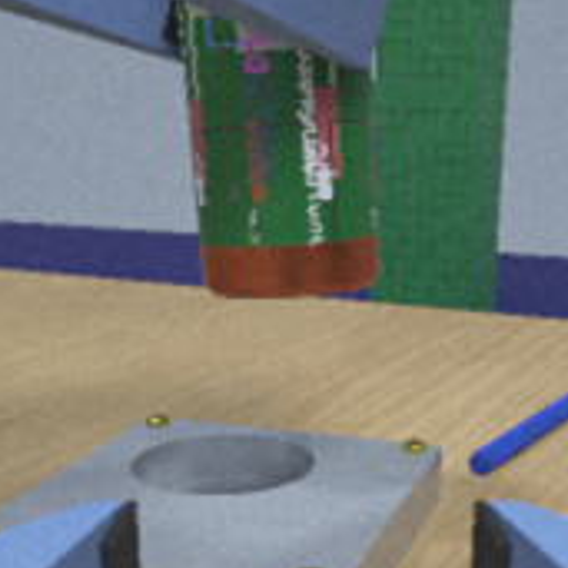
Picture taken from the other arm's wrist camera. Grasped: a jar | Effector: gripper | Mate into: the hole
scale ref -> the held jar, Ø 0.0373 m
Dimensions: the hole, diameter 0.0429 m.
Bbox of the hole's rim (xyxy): [130, 434, 314, 495]
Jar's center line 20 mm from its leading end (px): (285, 188)
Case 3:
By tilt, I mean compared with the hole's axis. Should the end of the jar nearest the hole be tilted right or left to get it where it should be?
left
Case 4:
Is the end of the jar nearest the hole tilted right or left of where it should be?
right
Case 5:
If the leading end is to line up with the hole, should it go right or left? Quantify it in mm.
16.3 mm left
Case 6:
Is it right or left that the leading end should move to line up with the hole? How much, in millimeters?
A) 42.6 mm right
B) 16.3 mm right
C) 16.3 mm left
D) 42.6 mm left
C
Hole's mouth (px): (223, 462)
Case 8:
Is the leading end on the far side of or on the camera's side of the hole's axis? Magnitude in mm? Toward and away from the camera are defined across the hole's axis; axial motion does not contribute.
Hard to tell from this view: somewhere between 10.0 mm to the camera's side and 1.0 mm to the far side. I'd look again from closer, or from another side.
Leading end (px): (292, 287)
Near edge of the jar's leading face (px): (295, 298)
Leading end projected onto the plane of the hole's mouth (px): (294, 472)
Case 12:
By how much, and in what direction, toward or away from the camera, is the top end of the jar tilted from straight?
3° away from the camera
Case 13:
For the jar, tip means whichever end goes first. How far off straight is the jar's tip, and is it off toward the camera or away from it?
3°, toward the camera
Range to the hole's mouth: 24.7 cm
